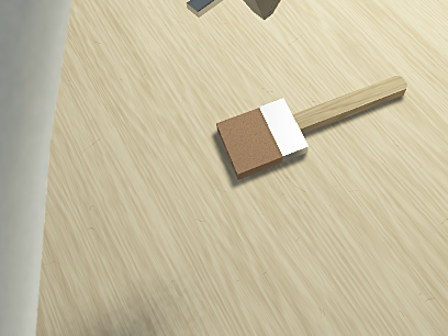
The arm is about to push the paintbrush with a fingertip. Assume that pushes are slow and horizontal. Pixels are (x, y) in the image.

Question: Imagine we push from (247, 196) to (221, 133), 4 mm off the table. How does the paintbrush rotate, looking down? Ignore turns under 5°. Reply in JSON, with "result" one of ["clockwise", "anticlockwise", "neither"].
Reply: {"result": "clockwise"}
